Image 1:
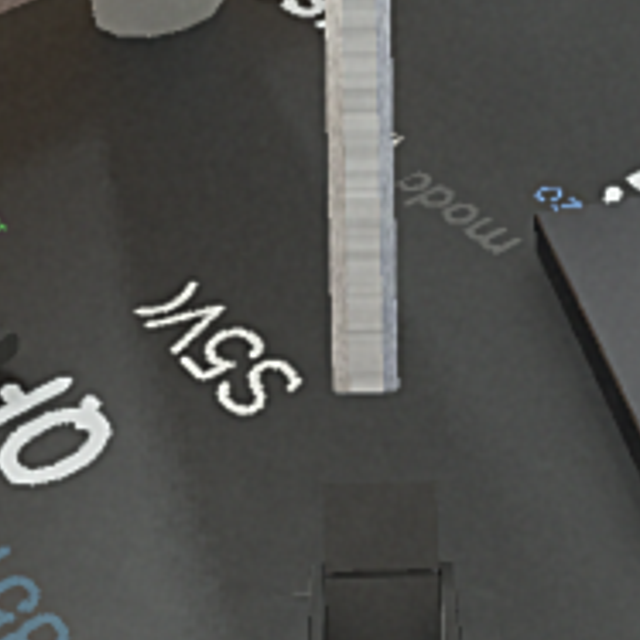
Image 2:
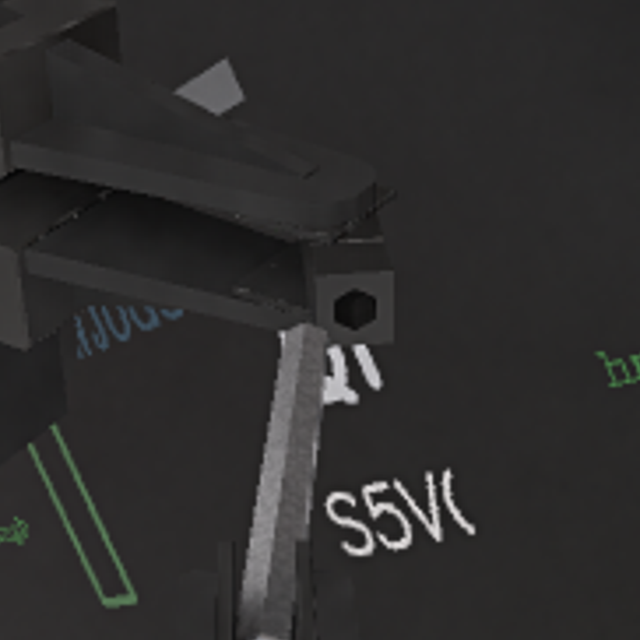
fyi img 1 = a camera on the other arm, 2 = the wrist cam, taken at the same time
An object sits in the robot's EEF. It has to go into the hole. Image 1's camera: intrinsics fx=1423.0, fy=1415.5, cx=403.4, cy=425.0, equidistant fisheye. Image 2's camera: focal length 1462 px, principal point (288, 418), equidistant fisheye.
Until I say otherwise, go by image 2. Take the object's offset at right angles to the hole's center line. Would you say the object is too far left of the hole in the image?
Yes
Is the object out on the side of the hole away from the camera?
No
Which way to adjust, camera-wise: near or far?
Far.
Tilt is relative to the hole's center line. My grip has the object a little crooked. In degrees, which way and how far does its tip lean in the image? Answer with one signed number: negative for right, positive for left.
-9.3°
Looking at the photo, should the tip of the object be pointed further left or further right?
It should be pointed further left.
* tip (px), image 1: (365, 393)
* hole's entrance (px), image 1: (379, 483)
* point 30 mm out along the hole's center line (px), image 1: (369, 162)
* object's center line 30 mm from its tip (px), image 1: (358, 50)
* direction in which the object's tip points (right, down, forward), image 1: [0.02, 0.99, 0.10]
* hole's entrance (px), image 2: (355, 309)
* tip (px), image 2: (307, 340)
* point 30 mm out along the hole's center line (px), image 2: (388, 458)
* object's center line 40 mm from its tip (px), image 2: (274, 572)
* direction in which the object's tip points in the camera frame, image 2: [0.09, -0.58, 0.81]
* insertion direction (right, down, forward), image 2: [-0.08, -0.57, 0.82]
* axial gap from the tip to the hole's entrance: 7.8 mm
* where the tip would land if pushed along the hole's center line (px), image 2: (301, 306)
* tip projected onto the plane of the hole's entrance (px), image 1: (368, 482)
